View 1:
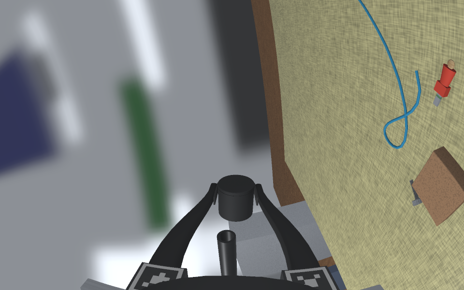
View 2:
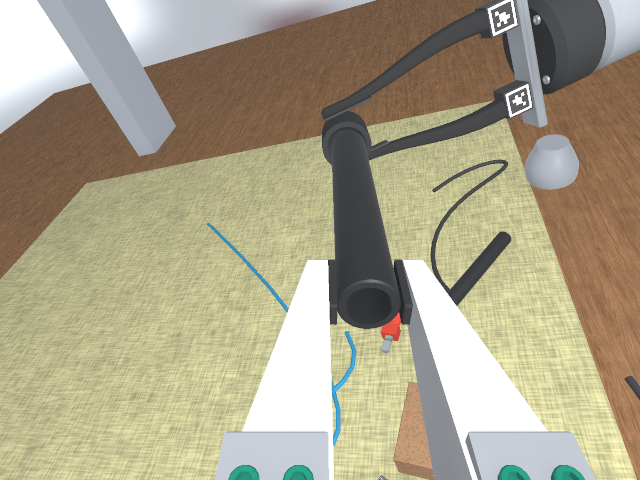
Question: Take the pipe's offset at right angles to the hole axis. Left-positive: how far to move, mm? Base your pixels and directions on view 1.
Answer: -8 mm

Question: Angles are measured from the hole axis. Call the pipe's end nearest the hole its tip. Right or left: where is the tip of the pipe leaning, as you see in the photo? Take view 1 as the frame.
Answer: left

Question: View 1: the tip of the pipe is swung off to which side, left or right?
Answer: left

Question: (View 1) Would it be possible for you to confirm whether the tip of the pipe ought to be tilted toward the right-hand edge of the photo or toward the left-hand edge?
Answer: It ought to be tilted toward the right-hand edge.

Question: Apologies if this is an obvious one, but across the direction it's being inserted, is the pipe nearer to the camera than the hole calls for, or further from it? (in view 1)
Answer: nearer
